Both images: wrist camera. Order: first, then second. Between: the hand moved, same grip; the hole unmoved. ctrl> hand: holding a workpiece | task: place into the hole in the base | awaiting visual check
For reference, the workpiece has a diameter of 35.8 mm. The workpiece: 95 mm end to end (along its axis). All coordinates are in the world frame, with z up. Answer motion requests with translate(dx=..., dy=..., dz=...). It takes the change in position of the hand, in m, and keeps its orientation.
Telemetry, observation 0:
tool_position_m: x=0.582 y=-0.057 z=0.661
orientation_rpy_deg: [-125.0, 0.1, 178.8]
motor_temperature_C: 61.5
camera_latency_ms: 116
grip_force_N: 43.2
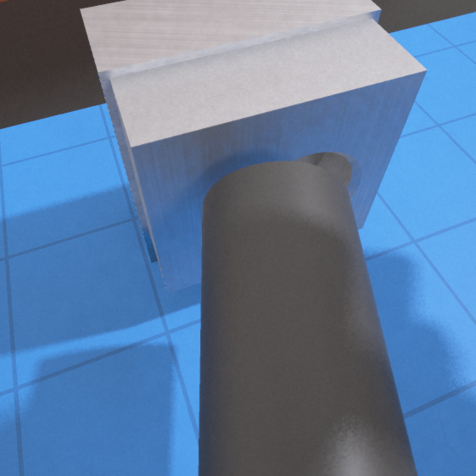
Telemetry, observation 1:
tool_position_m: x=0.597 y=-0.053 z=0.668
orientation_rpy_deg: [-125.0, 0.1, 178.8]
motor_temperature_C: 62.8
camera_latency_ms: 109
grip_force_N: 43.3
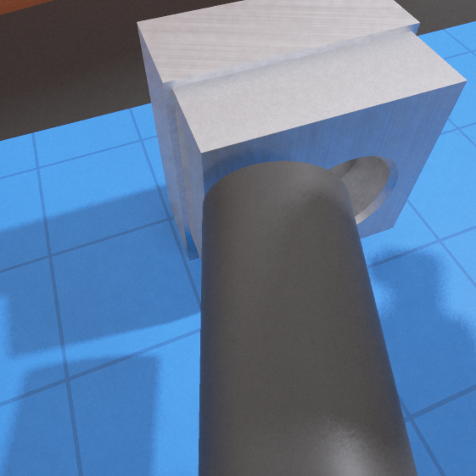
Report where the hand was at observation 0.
x=0.582 y=-0.057 z=0.661

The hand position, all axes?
x=0.597 y=-0.053 z=0.668
